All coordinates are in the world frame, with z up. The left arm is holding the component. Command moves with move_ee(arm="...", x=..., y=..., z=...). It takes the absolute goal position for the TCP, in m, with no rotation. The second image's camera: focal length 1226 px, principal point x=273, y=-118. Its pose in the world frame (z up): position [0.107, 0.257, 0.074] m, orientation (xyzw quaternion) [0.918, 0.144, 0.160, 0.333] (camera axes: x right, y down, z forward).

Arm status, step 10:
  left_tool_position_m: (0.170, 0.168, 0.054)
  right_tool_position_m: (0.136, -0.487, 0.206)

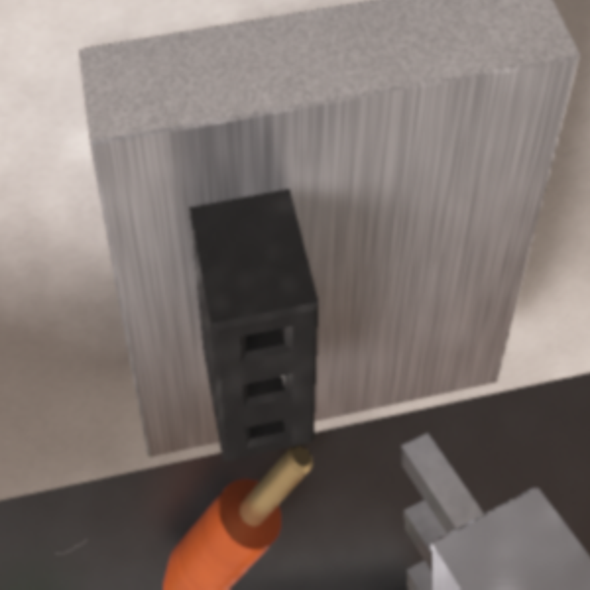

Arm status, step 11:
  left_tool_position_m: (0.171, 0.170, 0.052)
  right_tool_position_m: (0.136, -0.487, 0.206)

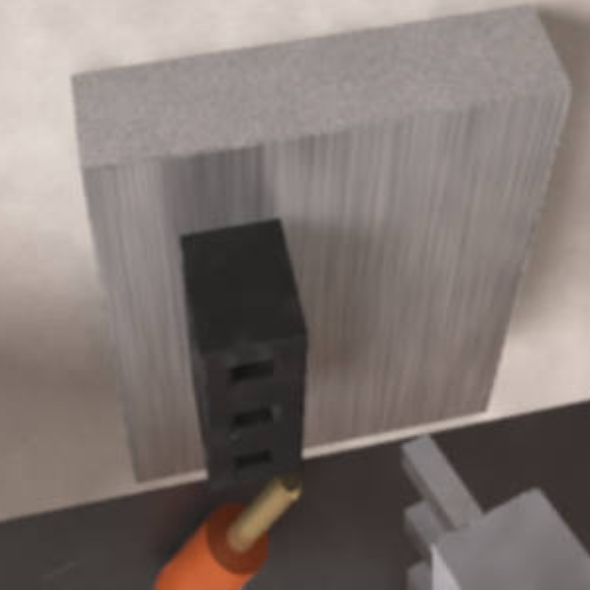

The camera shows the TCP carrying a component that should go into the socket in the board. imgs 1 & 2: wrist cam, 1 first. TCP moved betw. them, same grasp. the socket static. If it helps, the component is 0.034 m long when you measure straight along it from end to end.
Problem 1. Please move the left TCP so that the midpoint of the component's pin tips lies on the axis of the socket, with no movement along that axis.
move_ee(arm="left", x=0.157, y=0.172, z=0.052)
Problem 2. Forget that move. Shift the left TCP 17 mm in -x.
move_ee(arm="left", x=0.154, y=0.170, z=0.052)
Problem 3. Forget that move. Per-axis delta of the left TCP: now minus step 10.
(0.001, 0.002, -0.002)
